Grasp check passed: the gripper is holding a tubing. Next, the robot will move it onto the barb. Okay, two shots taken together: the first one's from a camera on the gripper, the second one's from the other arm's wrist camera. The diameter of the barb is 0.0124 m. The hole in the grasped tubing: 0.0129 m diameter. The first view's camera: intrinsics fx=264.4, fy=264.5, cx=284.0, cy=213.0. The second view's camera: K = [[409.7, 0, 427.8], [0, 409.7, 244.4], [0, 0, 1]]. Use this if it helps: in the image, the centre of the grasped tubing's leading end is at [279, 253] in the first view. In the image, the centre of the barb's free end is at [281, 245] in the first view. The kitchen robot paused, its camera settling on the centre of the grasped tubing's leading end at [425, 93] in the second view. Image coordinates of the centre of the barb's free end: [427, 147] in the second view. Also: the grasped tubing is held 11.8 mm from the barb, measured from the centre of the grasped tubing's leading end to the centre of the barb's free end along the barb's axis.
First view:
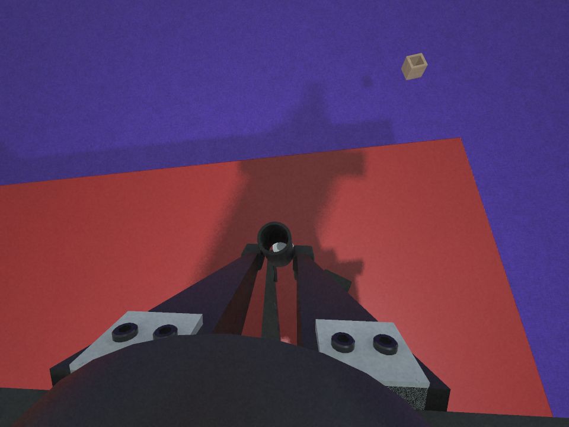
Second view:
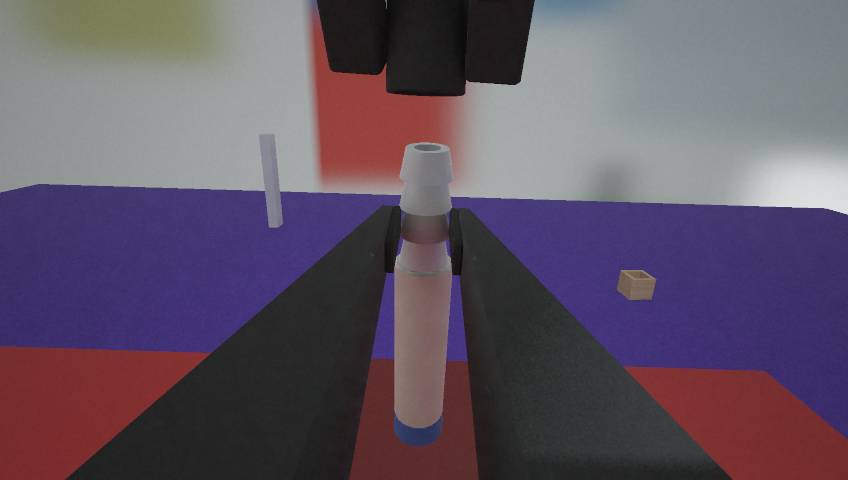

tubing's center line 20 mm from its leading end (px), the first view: [276, 244]
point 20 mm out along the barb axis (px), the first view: [279, 243]
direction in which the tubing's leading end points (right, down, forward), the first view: [0.06, 0.35, 0.93]
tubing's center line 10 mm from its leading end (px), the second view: [427, 38]
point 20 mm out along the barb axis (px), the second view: [431, 47]
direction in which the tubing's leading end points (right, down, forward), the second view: [-0.03, 0.96, 0.29]
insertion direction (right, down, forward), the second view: [-0.04, 0.89, 0.45]
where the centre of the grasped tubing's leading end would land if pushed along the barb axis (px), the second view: [423, 152]
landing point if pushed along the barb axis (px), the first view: [281, 254]
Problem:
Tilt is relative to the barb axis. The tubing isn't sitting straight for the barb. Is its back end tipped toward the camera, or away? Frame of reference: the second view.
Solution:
Away
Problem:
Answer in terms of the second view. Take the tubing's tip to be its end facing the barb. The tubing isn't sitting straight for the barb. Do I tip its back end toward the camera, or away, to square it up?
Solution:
Toward
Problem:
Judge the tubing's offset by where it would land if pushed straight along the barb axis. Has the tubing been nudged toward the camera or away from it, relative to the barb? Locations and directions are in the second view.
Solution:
Toward it
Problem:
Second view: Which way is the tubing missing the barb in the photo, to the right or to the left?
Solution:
It's missing it to the left.
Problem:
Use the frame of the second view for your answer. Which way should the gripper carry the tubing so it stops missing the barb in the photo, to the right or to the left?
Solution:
It should carry it to the right.
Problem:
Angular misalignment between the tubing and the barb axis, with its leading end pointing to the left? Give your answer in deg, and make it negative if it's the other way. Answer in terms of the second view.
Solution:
0
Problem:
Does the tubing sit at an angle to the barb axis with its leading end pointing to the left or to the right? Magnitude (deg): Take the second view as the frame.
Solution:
0°
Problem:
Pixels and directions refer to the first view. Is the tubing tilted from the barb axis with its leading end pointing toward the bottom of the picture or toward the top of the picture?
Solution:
down
